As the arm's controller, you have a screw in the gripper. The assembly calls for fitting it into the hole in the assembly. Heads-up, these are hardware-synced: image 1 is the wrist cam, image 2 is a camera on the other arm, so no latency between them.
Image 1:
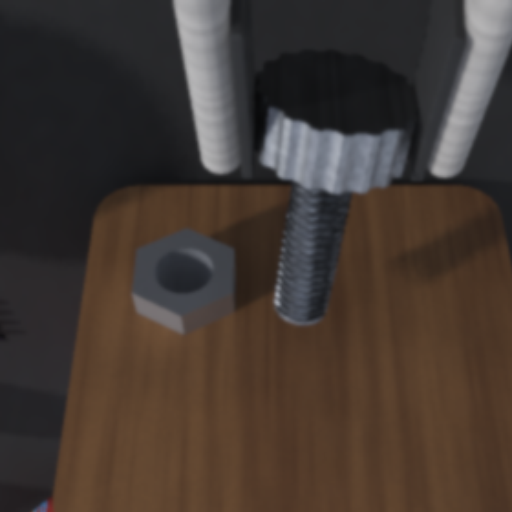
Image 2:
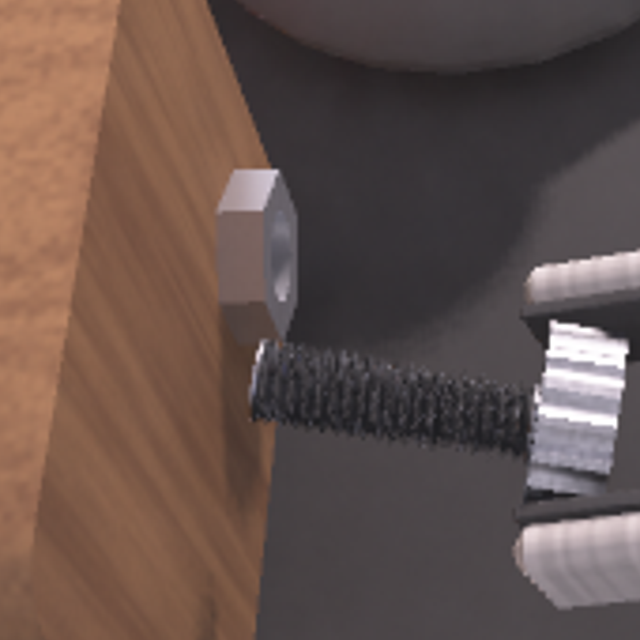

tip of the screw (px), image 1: [300, 308]
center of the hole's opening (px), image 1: [183, 270]
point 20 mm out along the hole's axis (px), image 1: [166, 166]
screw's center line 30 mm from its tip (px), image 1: [335, 114]
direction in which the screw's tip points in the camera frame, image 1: [-0.12, 0.61, 0.78]
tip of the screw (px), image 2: [255, 379]
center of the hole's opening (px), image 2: [281, 255]
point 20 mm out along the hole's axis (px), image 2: [480, 251]
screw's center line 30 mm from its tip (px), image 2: [578, 431]
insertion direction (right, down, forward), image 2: [-1.00, 0.02, 0.07]
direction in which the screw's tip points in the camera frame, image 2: [-0.99, -0.16, -0.02]
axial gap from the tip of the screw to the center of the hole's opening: 1 mm
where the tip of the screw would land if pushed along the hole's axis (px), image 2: [246, 379]
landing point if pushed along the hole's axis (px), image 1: [300, 311]
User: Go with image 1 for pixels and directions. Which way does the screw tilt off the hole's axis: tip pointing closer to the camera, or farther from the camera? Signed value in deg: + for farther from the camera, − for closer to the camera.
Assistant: -9
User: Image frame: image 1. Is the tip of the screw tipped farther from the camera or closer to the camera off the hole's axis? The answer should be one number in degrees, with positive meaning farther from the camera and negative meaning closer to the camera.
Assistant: -9
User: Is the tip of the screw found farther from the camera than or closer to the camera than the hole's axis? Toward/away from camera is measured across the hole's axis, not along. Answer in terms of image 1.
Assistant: closer
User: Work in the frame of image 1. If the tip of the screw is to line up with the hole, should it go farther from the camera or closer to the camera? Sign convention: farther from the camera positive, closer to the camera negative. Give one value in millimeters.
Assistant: 9
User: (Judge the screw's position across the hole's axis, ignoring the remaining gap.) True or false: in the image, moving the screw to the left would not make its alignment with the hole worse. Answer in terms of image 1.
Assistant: True
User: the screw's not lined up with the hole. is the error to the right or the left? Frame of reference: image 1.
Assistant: to the right
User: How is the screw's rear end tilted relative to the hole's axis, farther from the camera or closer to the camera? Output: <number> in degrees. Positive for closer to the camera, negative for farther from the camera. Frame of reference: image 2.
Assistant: -5
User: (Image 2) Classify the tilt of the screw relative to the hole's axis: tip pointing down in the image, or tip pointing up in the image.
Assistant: up
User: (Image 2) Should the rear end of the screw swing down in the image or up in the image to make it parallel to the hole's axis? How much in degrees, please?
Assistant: up, 10 degrees
